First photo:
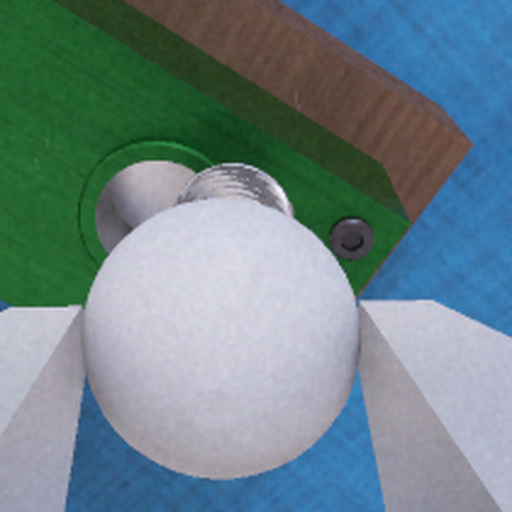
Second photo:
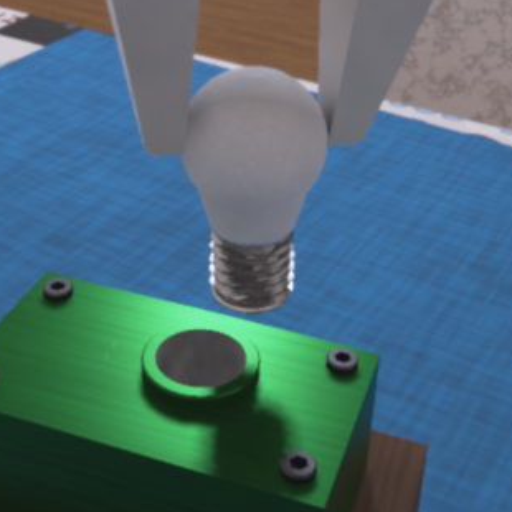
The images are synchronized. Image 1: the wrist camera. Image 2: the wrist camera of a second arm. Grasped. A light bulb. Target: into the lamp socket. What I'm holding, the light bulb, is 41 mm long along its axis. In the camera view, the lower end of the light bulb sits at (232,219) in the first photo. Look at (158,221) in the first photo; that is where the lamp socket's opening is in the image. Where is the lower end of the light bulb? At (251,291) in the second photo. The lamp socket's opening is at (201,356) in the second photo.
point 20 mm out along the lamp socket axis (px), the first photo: (144,287)
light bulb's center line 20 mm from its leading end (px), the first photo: (225,293)
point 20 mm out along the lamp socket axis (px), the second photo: (203,257)
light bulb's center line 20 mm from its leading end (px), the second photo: (252,189)
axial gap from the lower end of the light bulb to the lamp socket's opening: 9.6 mm
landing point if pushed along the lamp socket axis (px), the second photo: (249,337)
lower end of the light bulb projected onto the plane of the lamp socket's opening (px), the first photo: (232,192)
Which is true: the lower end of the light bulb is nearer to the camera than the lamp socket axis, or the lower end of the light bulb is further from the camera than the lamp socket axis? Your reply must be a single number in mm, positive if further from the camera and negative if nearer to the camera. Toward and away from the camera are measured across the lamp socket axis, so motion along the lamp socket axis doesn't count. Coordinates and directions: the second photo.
5.8
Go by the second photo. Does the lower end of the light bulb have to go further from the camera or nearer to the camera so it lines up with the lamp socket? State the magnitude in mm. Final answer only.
5.8 mm nearer
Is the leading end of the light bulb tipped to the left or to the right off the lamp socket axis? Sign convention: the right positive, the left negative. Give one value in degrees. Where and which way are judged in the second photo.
2
